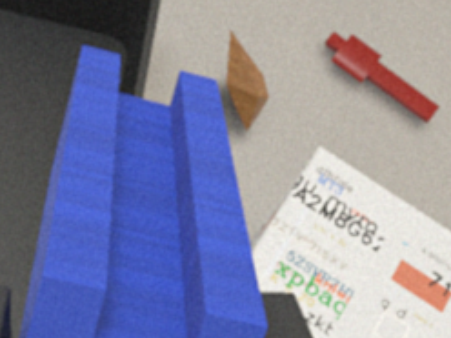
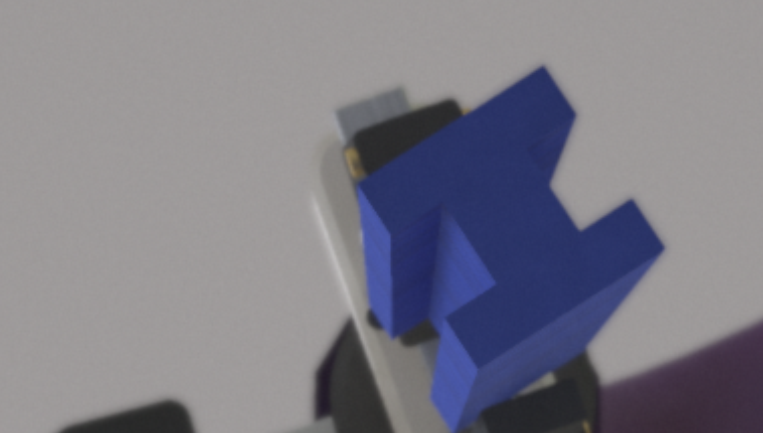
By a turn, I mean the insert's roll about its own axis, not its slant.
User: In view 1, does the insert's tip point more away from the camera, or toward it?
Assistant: Away

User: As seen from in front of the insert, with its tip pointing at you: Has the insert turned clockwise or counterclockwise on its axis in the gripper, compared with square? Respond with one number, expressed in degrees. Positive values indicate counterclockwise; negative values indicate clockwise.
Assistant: +13
